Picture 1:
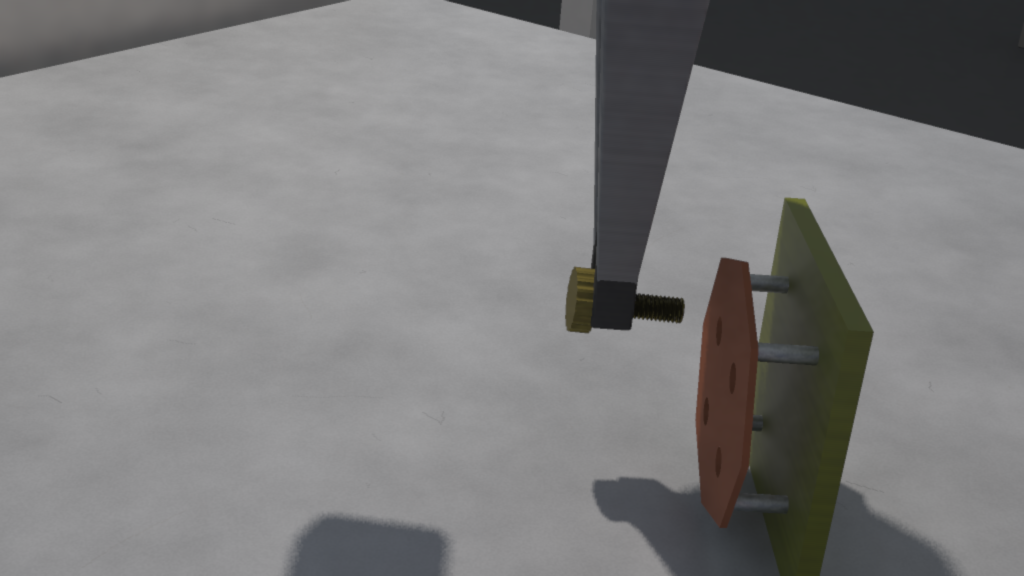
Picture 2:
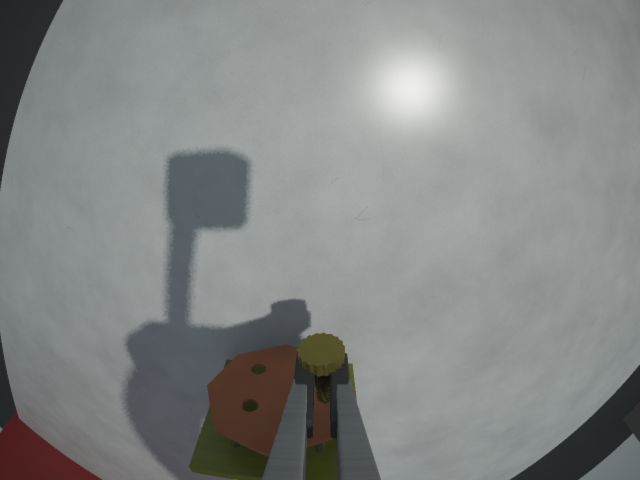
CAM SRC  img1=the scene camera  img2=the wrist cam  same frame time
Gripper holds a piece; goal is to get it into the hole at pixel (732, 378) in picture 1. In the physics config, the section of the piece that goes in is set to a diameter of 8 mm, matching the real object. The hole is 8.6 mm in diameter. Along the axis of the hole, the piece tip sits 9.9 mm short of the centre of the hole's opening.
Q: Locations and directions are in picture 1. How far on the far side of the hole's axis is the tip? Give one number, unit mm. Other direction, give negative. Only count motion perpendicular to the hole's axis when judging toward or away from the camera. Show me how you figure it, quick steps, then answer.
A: Picture 1: tip at [681, 310], hole at [732, 378]
Picture 2: tip at [325, 397], hole at [250, 405]
Let g be the gap along the axis, d the offset away from picture 1's camera, and s the offset downward in picture 1
s ≈ -18.1 mm
In picture 1 it looks 16.0 mm out along the axis: 0.98 g + 0.2 d + 0.01 s = 16.0
In picture 2 it looks 34.6 mm across the axis (right is positive): 0.99 d - 0.13 s = 34.6
Solving: g = 9.9 mm, d = 32.6 mm
=> 32.6

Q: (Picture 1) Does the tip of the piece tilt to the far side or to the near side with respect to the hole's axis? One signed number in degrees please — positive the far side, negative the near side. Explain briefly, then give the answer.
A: If it were straight, the piece would be seen about 81° from end-on
It's seen about 76° from end-on
Its tail end leans 81 - 76 = 5° to the near side, so its tip points to the far side
=> 5

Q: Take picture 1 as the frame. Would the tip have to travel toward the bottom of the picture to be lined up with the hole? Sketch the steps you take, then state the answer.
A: Tip at [681, 310], hole at [732, 378]
Gap along the axis ≈ 9.9 mm
Pushed straight in, it lands at [714, 313]
Its miss has a component of 63.7 px toward the top of the picture
Scale that way ≈ 3.53 px/mm
Offset = 63.7 / 3.53 = 18.0 mm
=> Yes

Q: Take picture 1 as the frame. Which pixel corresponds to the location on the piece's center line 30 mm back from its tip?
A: [582, 300]

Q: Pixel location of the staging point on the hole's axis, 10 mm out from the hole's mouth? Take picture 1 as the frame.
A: [696, 375]

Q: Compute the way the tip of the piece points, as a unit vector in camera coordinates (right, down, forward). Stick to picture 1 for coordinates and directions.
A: [0.99, 0.11, 0.11]

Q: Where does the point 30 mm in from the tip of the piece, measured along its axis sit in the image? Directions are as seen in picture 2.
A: [321, 354]

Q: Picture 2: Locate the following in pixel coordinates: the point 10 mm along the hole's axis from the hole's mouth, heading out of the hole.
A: [247, 392]

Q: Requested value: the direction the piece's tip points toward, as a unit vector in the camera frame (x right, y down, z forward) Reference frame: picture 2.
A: [0.07, 0.91, 0.41]

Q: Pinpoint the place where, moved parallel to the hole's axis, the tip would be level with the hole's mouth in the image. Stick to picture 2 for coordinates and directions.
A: [325, 409]

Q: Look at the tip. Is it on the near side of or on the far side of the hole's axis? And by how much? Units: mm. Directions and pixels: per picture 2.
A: Near side, 7.3 mm

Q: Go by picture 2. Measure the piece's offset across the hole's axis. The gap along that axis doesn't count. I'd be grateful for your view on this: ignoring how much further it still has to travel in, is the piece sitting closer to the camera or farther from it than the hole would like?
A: closer
